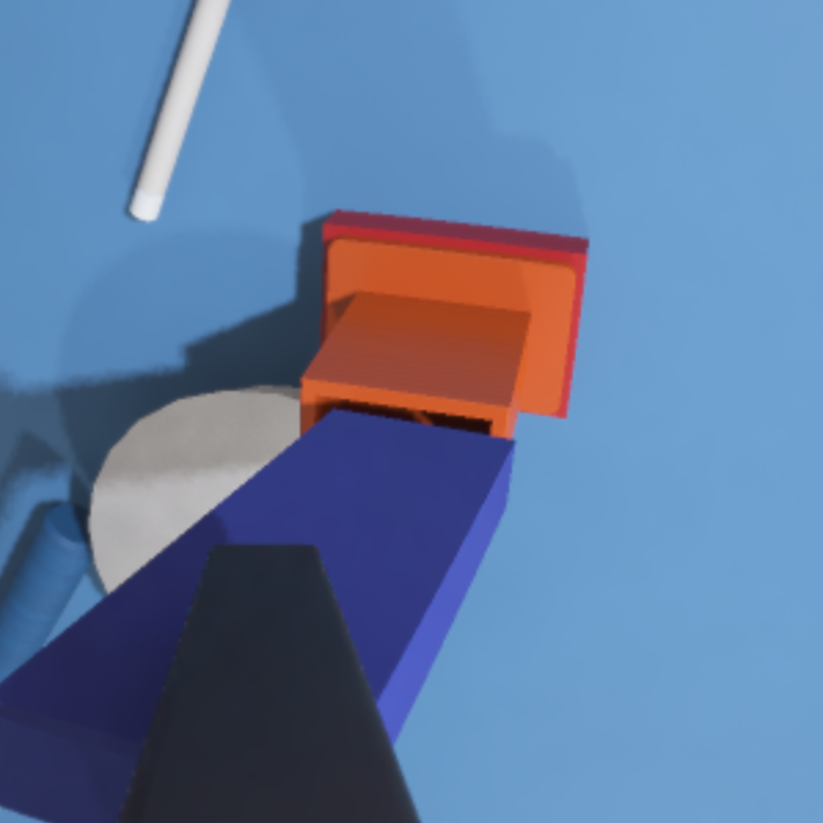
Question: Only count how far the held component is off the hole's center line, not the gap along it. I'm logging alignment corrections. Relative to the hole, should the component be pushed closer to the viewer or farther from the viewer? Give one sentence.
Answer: It should be pushed farther from the viewer.
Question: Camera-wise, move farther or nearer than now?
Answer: Farther
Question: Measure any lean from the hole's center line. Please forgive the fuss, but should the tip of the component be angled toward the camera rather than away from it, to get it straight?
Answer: Yes
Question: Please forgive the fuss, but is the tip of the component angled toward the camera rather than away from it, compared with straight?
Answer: No
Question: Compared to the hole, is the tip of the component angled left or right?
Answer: Right.
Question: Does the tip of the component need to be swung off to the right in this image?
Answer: No.
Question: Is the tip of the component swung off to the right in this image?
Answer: Yes.
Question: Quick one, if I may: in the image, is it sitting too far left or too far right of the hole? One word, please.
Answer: right
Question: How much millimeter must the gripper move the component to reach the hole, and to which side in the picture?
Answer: 5.5 mm to the left
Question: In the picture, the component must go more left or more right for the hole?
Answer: More left
